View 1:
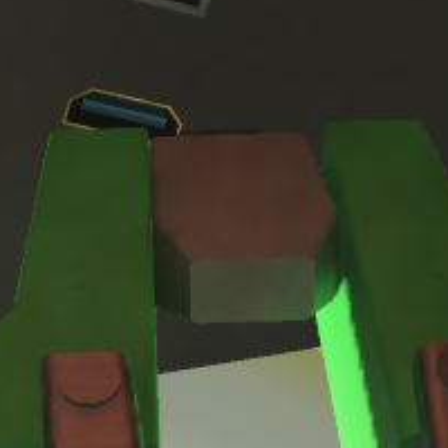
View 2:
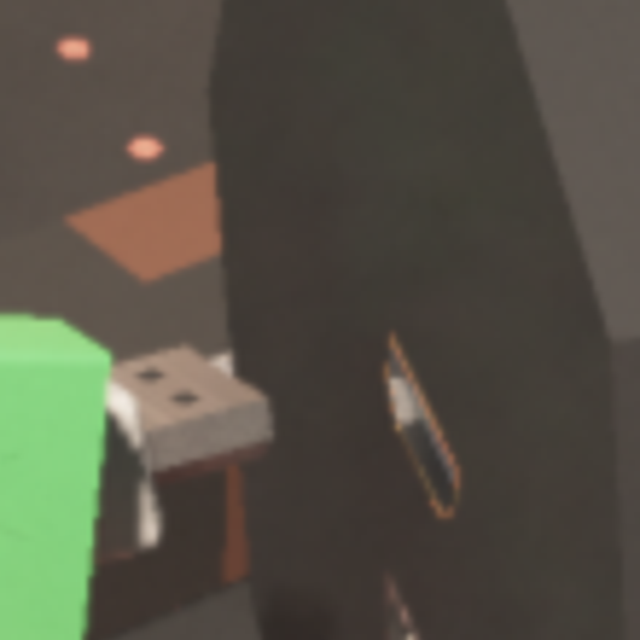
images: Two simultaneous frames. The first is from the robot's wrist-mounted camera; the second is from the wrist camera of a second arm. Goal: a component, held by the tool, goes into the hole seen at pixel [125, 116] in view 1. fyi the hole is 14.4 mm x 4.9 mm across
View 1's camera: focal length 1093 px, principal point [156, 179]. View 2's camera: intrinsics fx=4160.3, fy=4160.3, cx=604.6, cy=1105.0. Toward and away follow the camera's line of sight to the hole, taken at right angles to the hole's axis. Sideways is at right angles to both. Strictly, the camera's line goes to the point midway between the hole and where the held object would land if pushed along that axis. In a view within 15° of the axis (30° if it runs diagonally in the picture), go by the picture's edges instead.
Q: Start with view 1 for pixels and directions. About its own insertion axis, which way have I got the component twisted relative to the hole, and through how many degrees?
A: Counterclockwise, through 19 degrees.

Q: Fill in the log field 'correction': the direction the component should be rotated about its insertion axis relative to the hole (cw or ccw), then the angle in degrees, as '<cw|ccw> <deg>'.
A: cw 19

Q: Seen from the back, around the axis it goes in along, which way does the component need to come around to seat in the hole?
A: Clockwise

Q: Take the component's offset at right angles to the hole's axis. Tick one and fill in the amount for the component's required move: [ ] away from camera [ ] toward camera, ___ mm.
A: Toward camera, 3.9 mm

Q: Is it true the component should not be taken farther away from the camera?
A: Yes

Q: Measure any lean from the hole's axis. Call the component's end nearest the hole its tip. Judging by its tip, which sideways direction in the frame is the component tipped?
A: Right

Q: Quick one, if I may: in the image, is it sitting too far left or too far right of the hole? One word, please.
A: right

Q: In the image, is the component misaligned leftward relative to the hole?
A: No

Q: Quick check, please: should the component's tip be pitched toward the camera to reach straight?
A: Yes

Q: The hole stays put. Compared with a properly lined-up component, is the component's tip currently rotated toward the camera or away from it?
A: The tip is rotated 8° away from the camera.
